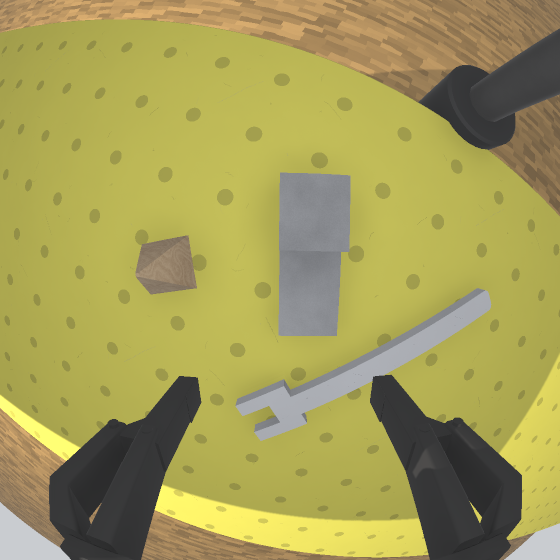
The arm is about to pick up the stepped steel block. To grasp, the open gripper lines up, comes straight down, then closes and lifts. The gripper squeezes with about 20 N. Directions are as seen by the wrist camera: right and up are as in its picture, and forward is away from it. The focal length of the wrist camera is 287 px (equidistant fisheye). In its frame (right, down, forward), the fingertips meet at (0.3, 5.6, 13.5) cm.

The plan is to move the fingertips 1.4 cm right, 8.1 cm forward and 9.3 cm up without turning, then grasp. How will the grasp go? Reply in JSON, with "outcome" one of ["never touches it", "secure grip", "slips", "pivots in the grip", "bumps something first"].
{"outcome": "secure grip"}
